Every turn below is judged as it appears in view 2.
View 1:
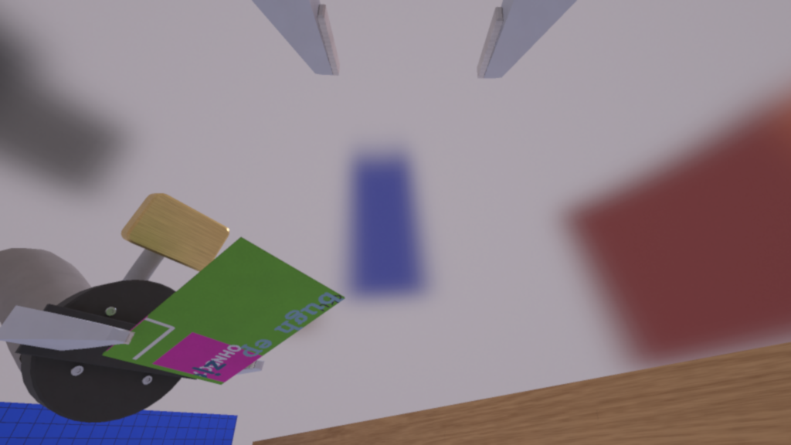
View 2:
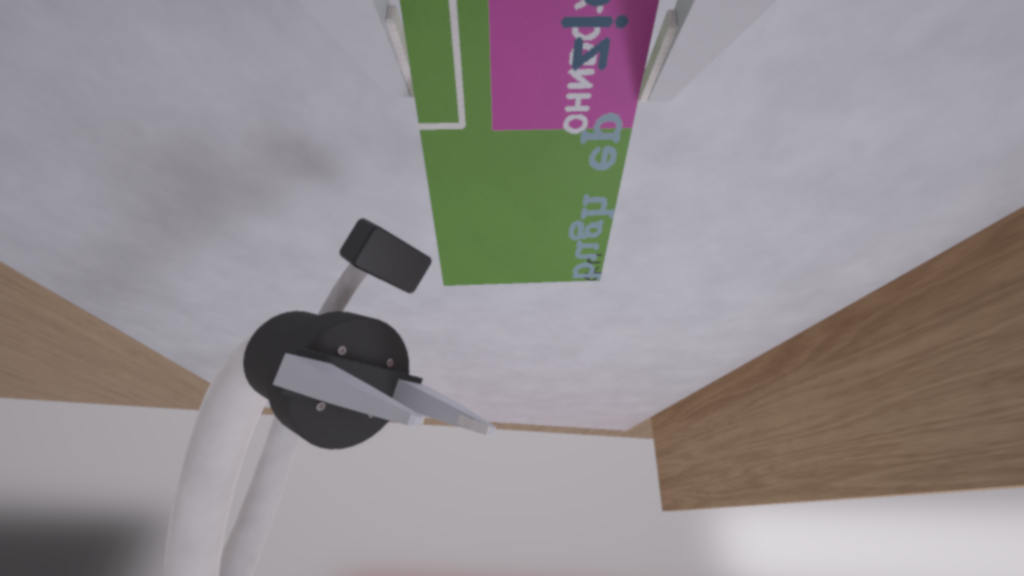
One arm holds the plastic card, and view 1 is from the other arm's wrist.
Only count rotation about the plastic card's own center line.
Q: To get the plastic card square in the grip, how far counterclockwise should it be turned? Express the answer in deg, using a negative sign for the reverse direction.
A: -5.3
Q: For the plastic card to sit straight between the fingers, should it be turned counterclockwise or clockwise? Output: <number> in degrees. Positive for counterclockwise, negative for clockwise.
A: -5.3
